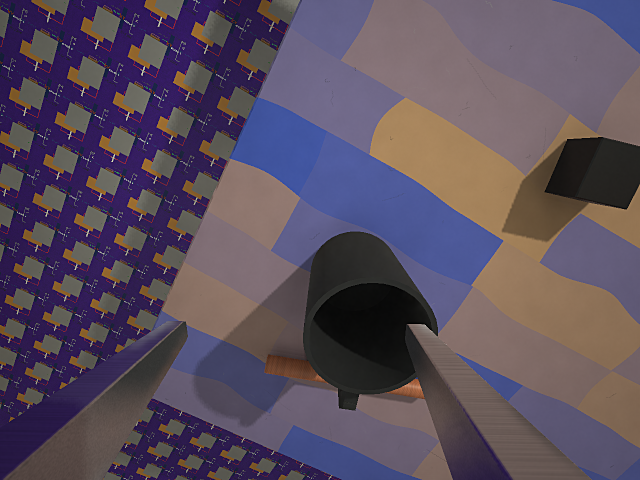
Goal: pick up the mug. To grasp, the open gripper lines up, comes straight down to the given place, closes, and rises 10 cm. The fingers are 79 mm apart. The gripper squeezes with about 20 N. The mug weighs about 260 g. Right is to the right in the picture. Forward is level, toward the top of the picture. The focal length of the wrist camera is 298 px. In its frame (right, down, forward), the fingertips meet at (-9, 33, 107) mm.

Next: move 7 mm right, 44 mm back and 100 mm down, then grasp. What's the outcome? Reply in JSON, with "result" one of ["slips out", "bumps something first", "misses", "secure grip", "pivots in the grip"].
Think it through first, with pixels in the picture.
Open fingertips: (264, 304) and (374, 305)
Their height above the table: 69 mm
Way in: clear.
The fingers overlap it by 36 mm from their tips.
Width at the pads: 5 mm
Once gripped, the pads press on it head-on.
Weight: about 260 g
Center of mass: (357, 301), 39 mm horizontally from the middle of where it's gripped
The pads can hold that.
Answer: {"result": "secure grip"}

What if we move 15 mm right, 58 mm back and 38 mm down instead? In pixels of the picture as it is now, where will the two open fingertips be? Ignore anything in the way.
(259, 383) and (406, 386)

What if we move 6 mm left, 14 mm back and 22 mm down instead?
(200, 329) and (377, 331)
